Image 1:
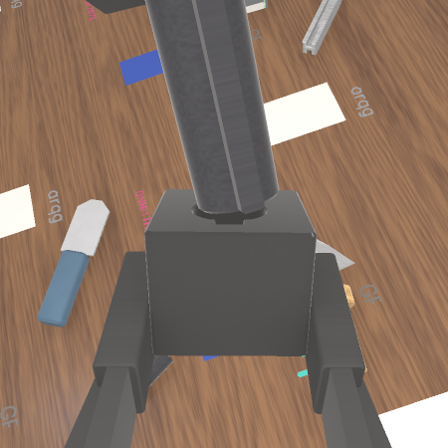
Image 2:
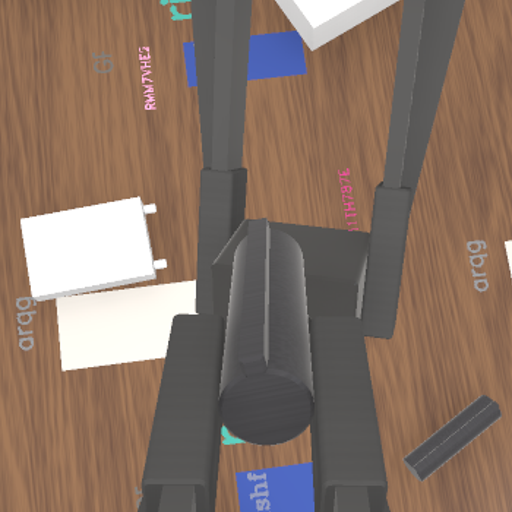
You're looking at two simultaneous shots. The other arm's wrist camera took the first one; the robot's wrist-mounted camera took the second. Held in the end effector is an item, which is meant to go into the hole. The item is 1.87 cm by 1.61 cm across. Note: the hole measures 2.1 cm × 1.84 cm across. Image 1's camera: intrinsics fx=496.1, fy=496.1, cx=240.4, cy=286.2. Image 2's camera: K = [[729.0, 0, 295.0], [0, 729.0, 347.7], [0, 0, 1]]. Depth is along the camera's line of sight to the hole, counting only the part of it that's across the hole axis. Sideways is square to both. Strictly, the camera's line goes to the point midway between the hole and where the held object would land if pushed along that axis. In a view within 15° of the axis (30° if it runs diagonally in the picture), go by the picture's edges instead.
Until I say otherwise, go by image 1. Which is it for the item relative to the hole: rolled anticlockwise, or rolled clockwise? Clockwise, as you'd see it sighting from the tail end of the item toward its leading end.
Anticlockwise
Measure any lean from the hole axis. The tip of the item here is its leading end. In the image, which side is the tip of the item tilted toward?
Right
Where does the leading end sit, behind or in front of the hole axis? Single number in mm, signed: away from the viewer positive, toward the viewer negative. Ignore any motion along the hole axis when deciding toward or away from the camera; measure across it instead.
-25.7
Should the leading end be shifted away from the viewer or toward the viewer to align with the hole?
Away
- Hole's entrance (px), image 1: (229, 209)
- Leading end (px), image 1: (238, 200)
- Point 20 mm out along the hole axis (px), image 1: (229, 126)
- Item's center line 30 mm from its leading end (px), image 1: (201, 31)
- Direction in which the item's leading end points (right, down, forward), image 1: [0.21, 0.88, 0.42]
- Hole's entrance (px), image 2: (282, 334)
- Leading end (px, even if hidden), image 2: (268, 259)
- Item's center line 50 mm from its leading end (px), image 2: (266, 382)
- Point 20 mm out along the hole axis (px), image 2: (264, 376)
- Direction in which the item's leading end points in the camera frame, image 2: [-0.02, -0.53, 0.85]
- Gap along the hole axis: 9.4 mm
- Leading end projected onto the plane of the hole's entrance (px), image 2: (277, 243)
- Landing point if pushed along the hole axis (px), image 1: (238, 245)
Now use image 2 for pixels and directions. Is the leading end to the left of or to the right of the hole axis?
Left
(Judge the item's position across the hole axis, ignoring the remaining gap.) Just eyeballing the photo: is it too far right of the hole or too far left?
It's too far left.
